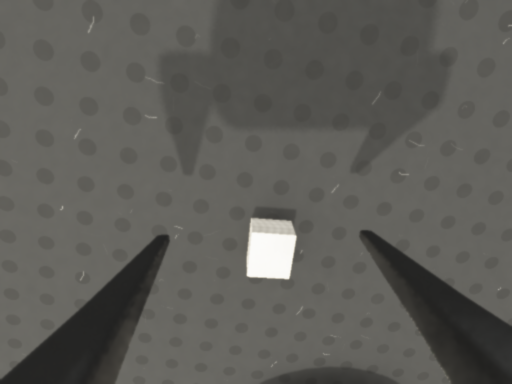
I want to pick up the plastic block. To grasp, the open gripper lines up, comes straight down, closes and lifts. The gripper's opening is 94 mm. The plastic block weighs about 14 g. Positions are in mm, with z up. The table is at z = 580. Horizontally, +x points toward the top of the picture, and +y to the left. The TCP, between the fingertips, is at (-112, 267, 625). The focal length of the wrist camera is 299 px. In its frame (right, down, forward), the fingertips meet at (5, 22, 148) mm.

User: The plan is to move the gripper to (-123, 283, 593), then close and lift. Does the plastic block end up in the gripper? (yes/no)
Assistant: no

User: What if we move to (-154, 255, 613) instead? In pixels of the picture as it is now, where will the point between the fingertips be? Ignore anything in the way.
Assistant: (283, 289)

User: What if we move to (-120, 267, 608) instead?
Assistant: (263, 235)

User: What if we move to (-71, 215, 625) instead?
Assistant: (380, 154)

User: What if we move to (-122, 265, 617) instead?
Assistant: (267, 245)

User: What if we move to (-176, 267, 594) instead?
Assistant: (260, 296)

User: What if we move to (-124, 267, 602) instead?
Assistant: (262, 235)

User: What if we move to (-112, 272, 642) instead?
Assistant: (258, 257)
